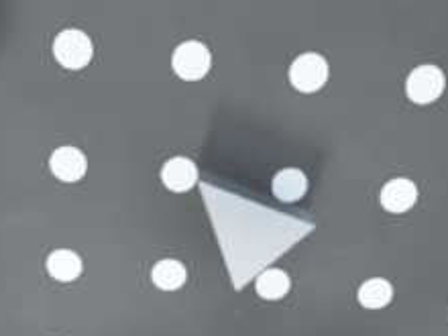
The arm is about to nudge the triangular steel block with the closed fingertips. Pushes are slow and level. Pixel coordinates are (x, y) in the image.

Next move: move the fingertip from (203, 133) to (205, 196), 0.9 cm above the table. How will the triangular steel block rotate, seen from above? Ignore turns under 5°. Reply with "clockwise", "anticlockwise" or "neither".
anticlockwise
